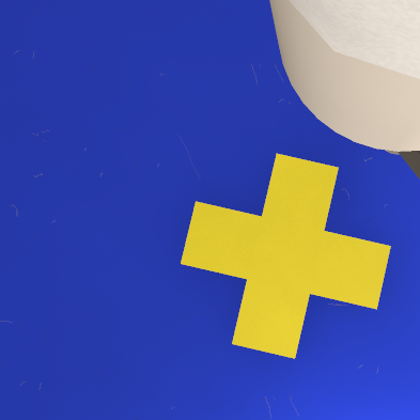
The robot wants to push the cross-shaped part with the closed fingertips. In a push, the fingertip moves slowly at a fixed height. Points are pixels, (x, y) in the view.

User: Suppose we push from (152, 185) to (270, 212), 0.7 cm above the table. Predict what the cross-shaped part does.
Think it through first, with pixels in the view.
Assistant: In the view, it goes mostly right.
The center of mass is at (286, 254).
The push's line passes above the center of mass.
Pushing right, above the center of mass, turns it clockwise.
Answer: It slides, and turns clockwise by about 15° (seen from above).
